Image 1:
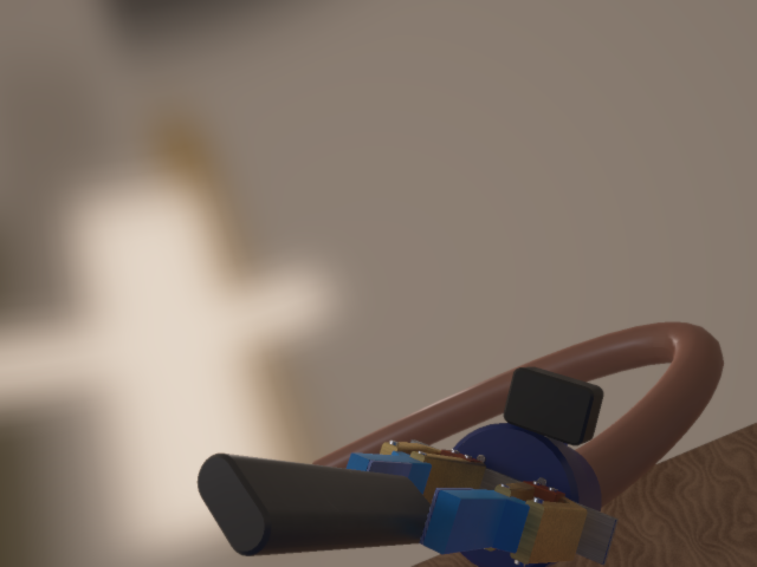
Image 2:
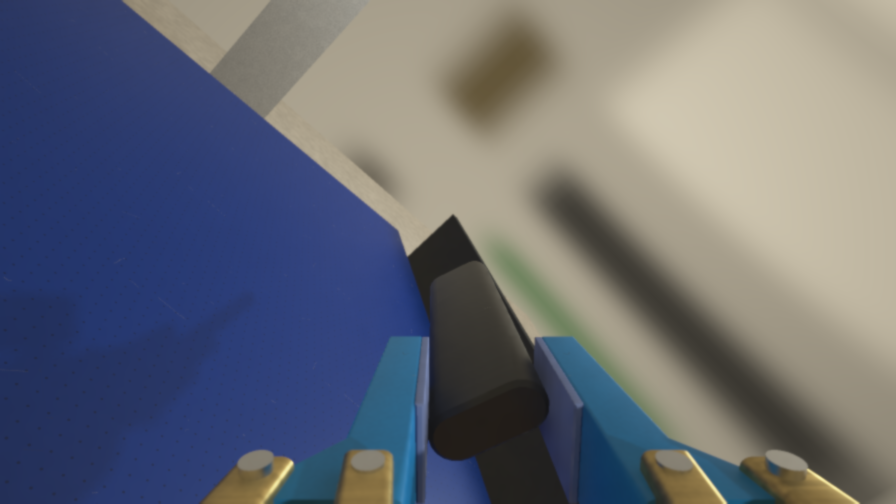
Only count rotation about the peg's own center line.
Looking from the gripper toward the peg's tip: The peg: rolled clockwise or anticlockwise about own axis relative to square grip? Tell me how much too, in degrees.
27° anticlockwise

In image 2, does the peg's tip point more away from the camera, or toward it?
Away

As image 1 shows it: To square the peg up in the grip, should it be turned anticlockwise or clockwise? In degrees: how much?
27° anticlockwise
